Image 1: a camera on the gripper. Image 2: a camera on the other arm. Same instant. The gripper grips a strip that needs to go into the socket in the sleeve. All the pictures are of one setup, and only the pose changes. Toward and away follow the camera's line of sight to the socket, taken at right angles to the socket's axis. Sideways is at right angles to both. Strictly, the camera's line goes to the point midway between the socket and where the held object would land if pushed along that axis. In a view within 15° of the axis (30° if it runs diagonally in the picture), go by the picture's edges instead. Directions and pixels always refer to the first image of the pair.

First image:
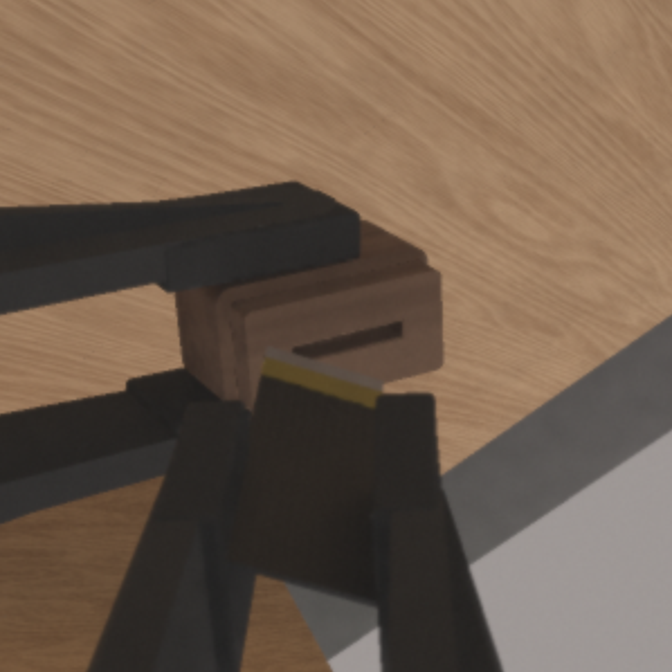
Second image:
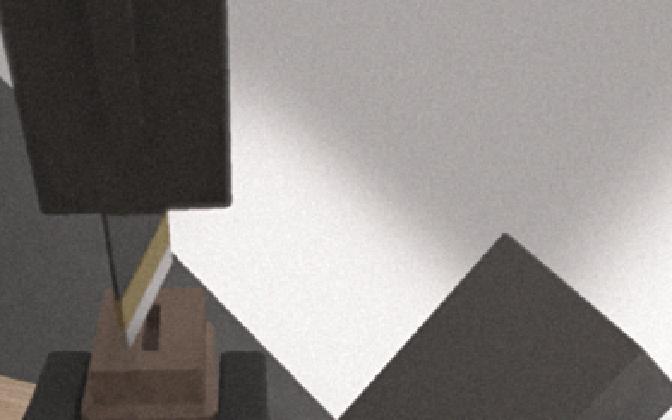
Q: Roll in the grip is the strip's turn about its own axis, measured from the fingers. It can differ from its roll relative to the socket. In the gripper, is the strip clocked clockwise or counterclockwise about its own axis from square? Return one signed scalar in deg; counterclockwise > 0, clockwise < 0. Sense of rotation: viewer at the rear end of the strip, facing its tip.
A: -21

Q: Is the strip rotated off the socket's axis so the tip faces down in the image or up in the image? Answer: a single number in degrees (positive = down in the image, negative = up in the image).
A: -18

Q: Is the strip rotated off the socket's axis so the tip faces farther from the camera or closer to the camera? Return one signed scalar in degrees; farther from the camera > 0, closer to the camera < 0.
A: 23
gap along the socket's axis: 6.1 mm

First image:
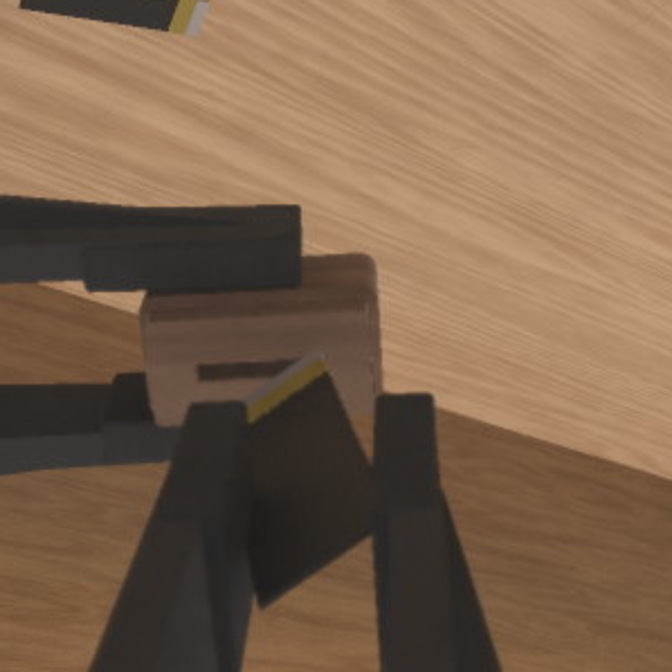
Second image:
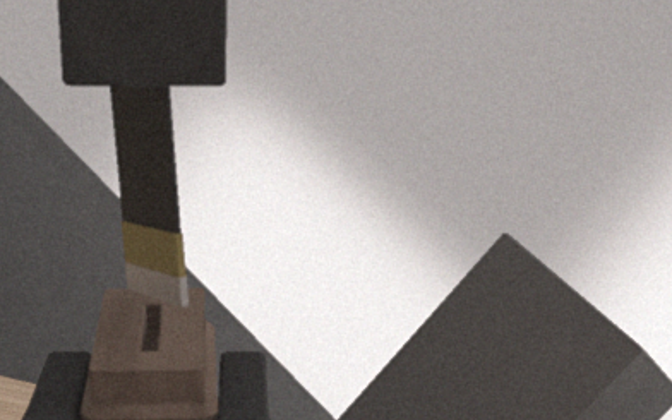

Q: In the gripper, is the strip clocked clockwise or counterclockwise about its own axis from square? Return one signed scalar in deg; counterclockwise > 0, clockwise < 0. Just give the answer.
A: 31

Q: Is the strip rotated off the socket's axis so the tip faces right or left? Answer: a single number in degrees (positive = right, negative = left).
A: -7

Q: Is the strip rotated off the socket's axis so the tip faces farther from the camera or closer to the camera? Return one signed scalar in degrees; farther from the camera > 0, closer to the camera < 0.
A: 5
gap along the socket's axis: 3.9 mm

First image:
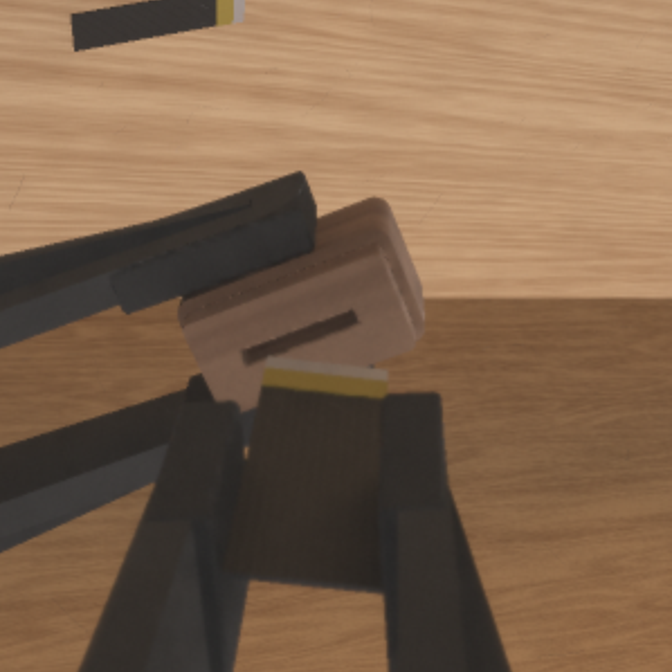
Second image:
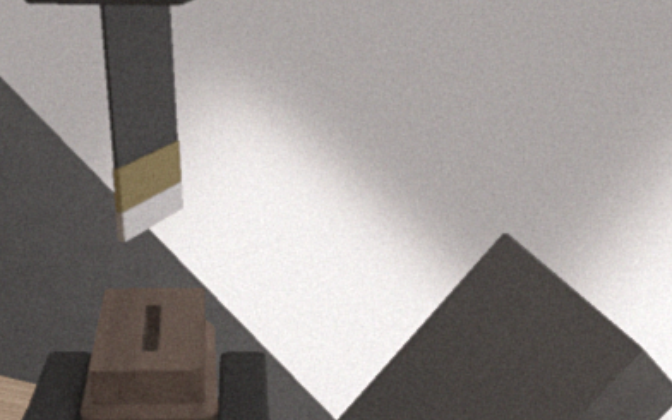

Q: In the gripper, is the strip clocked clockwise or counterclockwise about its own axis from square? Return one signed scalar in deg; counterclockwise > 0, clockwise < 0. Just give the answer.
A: -10

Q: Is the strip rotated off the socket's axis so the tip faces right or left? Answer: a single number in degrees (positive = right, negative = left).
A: 1

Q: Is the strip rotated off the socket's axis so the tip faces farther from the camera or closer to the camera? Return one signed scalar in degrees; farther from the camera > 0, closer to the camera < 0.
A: 2
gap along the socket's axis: 13.7 mm

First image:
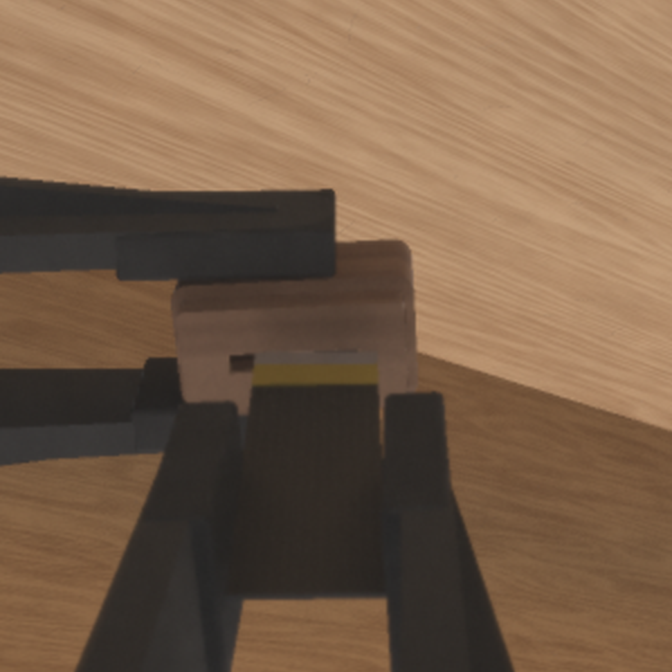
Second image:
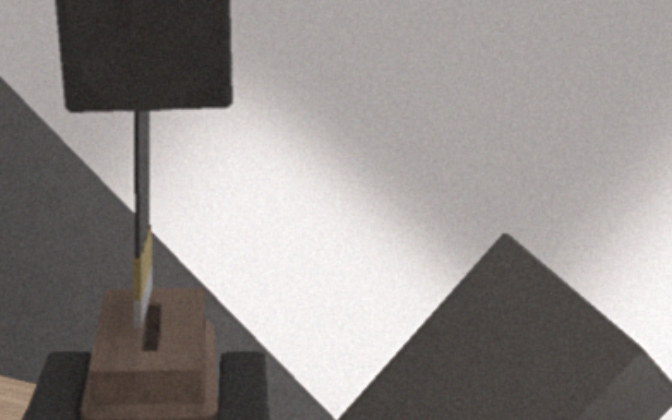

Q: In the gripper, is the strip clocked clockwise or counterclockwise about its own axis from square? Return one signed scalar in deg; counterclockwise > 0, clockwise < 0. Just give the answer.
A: -3

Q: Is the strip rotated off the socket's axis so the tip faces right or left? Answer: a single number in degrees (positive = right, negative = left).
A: -1

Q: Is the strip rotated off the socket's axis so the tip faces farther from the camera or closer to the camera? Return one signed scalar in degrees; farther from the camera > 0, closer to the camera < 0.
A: -2
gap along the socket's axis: 1.6 mm

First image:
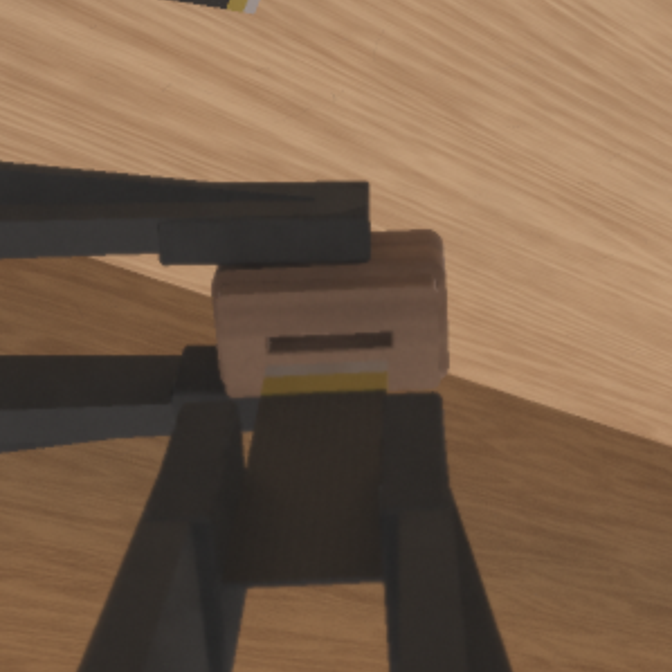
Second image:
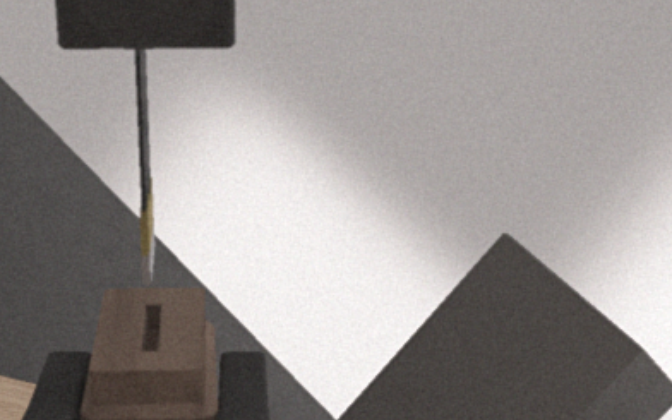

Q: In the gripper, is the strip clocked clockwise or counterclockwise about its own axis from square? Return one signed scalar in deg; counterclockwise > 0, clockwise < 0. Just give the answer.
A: 0

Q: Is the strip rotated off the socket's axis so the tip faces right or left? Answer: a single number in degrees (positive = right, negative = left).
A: 0

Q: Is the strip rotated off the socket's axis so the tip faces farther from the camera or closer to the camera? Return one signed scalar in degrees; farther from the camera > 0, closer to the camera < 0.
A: 0
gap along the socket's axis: 9.3 mm

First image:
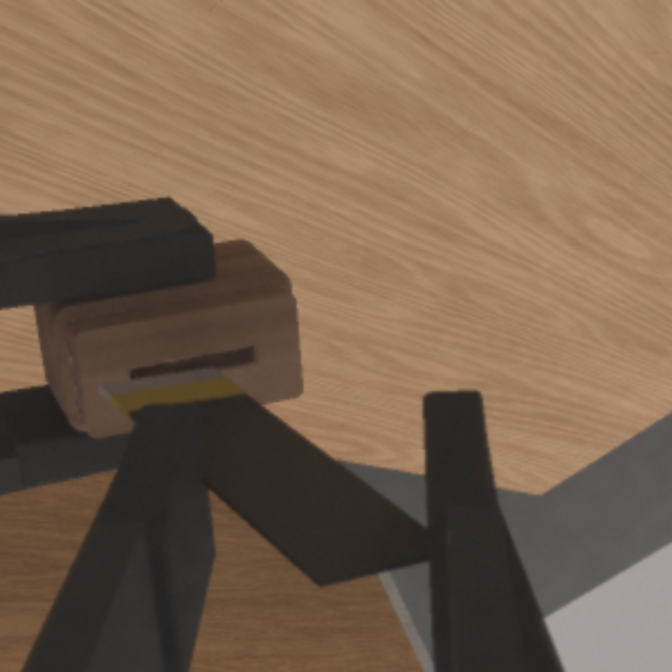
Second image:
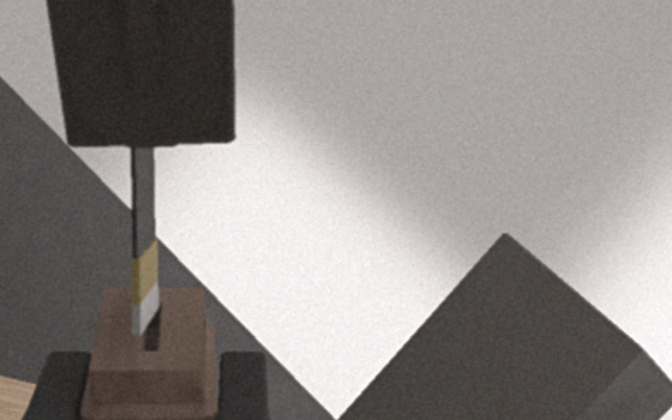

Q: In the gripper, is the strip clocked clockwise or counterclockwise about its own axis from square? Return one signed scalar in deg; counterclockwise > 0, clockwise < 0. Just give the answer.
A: -7

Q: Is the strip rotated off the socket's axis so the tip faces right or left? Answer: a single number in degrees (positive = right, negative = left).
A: -9
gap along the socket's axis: 3.3 mm
